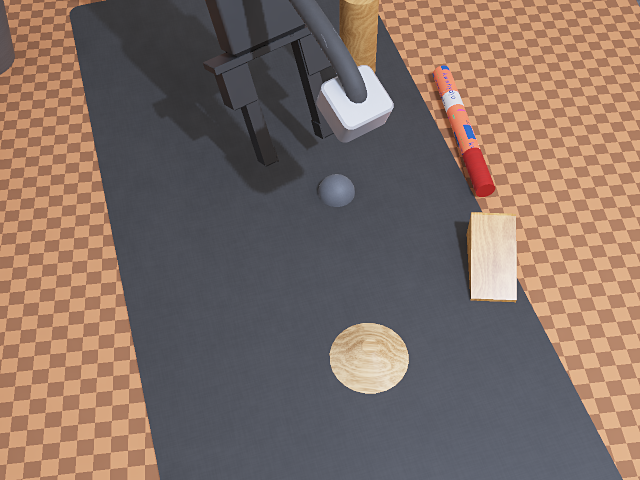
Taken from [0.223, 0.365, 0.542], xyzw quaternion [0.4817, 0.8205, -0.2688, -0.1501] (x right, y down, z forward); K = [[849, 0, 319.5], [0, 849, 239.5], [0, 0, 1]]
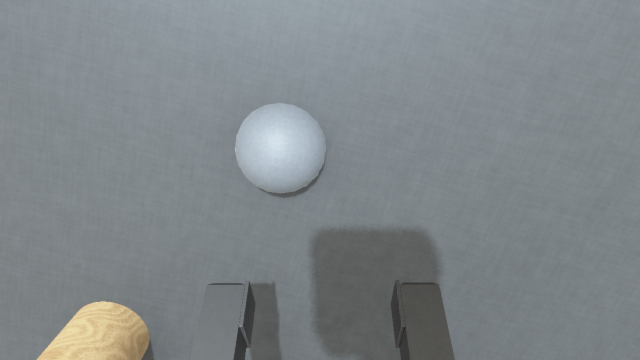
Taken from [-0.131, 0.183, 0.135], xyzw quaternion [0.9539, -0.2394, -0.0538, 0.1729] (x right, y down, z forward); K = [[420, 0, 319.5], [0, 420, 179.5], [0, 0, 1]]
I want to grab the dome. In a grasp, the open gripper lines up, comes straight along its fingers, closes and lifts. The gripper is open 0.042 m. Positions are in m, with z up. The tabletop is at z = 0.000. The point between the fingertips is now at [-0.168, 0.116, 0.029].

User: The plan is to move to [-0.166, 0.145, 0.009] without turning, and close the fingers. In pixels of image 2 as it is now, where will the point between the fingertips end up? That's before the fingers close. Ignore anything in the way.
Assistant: [286, 183]

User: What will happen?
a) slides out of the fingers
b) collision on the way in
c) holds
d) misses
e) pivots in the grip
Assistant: a
